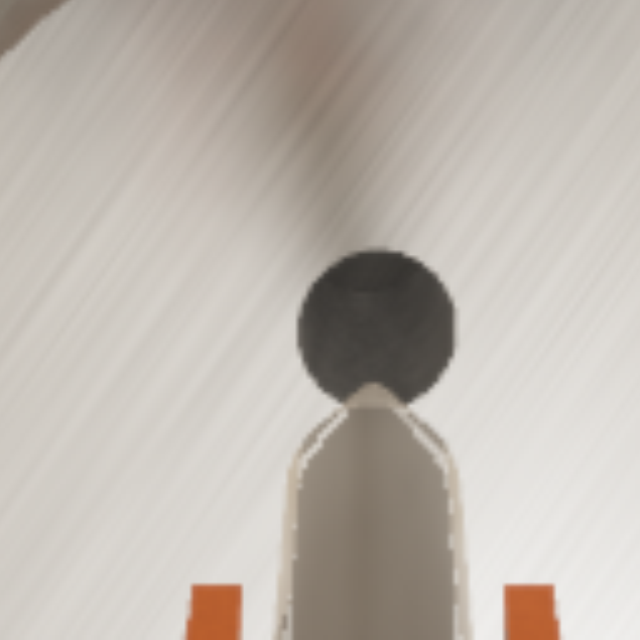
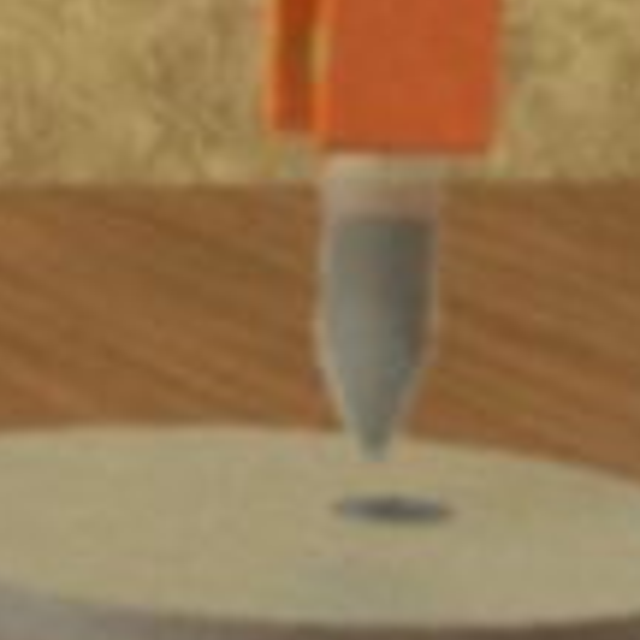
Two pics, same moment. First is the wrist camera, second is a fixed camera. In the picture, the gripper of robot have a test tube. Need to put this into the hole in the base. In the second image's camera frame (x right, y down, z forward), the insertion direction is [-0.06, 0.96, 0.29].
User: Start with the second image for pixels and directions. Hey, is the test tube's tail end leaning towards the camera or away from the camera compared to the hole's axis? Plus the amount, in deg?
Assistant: away, 2°

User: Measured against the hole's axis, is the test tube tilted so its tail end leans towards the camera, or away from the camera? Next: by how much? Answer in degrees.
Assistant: away, 2°

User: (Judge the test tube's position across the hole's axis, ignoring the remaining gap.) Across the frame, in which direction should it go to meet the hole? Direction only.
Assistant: right
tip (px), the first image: (373, 404)
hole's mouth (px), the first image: (377, 330)
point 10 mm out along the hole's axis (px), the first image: (382, 393)
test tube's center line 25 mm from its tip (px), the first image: (373, 610)
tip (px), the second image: (371, 456)
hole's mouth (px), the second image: (393, 510)
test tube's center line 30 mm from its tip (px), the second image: (383, 189)
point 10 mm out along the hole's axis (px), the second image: (400, 423)
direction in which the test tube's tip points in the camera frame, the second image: [-0.04, 0.97, 0.25]
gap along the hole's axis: 6.1 mm
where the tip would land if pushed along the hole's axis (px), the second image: (367, 509)
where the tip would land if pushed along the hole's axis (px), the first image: (370, 364)
